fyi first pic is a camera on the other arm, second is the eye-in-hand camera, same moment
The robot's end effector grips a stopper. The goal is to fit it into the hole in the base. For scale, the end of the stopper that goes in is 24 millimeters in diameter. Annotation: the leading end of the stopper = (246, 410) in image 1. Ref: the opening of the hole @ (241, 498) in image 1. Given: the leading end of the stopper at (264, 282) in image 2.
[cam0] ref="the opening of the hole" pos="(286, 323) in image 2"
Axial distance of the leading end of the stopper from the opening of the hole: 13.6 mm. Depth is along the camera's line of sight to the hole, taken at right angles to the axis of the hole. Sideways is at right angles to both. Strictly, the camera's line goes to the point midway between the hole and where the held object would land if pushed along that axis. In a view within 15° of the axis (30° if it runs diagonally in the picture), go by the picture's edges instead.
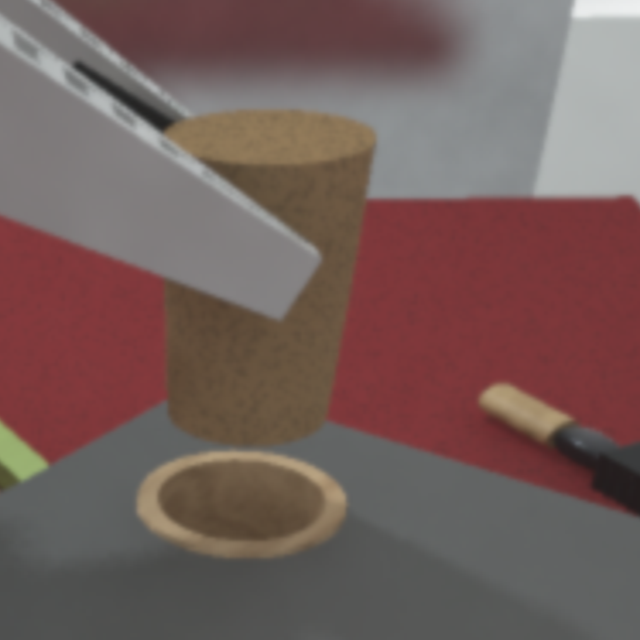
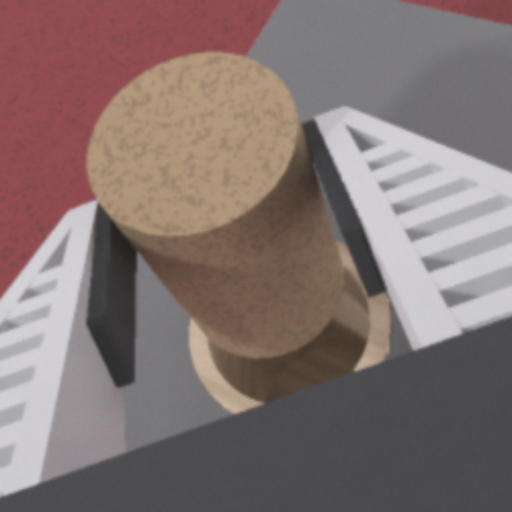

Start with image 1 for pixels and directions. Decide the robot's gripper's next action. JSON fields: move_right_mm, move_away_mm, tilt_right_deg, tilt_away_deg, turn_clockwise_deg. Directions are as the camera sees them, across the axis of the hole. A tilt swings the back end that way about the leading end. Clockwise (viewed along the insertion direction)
{"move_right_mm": 0.2, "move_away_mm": 0.0, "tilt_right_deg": 0, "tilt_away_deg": 0, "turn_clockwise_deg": 0}

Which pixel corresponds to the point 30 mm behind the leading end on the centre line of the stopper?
(265, 181)

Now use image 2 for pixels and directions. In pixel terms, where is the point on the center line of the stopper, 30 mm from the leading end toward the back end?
(202, 163)

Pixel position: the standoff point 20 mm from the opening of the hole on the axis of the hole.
(252, 257)

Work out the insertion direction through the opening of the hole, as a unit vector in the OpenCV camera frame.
[0.32, 0.64, 0.70]

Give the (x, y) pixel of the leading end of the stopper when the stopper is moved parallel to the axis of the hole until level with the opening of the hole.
(287, 325)

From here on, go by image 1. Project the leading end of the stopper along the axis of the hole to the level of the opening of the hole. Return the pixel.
(239, 498)
